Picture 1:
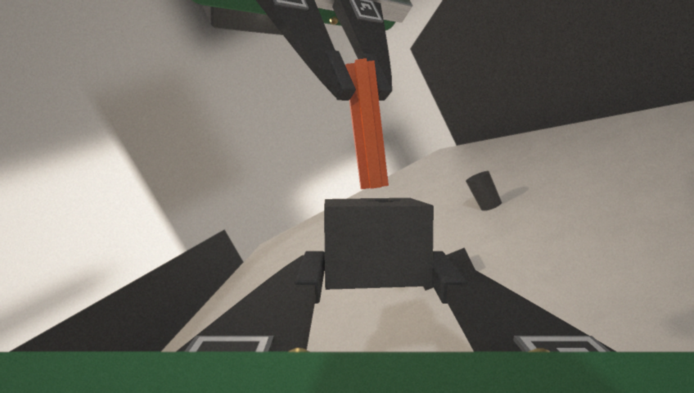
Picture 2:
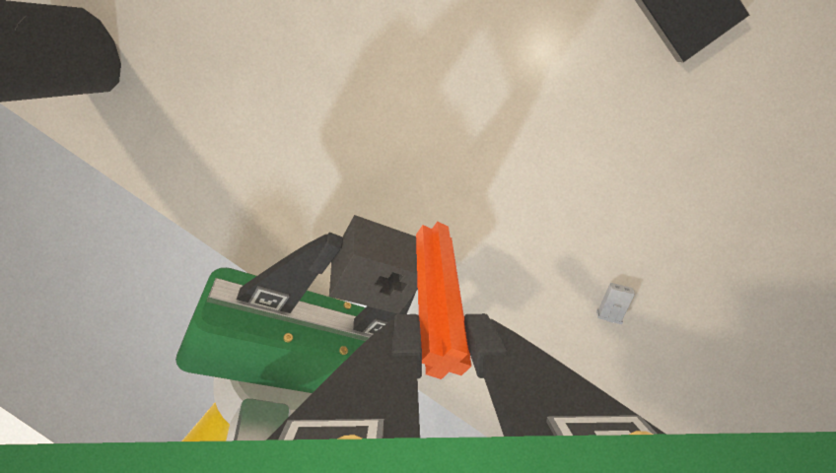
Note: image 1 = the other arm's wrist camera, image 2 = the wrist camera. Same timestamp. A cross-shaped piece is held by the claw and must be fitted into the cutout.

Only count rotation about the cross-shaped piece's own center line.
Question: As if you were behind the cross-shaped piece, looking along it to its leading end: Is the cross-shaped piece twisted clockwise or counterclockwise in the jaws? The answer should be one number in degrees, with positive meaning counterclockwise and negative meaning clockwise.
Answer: -29

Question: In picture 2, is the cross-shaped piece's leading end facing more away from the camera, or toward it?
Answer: away

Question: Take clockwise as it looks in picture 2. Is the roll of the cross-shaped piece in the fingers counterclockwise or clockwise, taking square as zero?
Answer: clockwise
